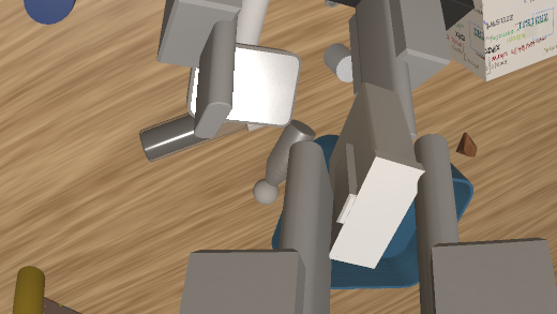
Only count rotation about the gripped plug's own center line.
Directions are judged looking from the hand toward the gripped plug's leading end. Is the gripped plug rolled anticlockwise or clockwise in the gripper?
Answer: Clockwise
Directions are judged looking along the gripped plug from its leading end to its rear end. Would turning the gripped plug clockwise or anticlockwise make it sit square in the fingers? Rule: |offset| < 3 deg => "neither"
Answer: Clockwise
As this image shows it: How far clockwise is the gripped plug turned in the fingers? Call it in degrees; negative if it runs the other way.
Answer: 26
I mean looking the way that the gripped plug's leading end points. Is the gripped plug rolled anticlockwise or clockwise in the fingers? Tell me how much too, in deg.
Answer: Clockwise, 26 deg
